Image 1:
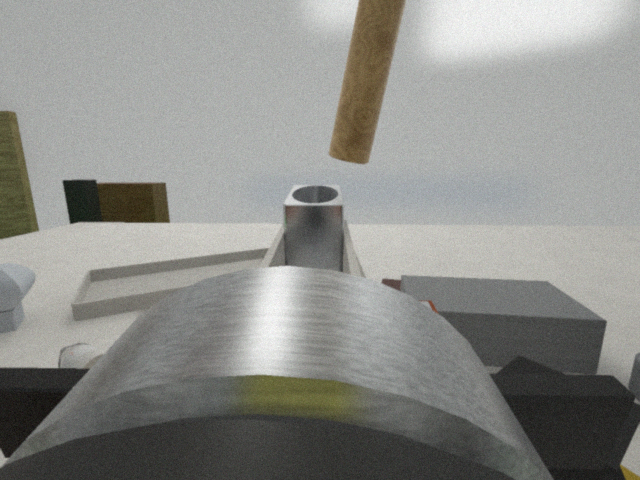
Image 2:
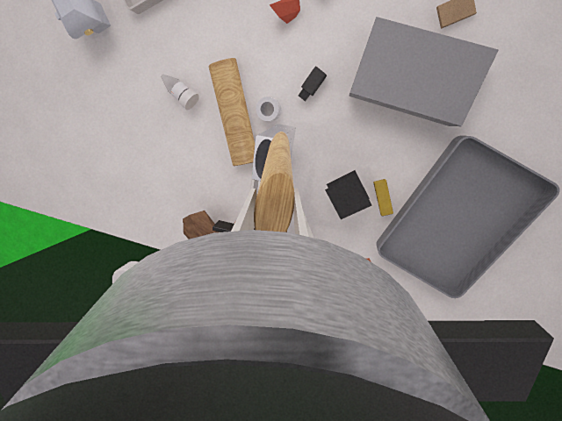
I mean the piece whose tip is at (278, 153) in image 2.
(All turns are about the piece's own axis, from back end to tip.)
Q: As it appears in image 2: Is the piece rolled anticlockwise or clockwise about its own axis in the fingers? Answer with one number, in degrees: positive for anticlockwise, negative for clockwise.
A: -10.6
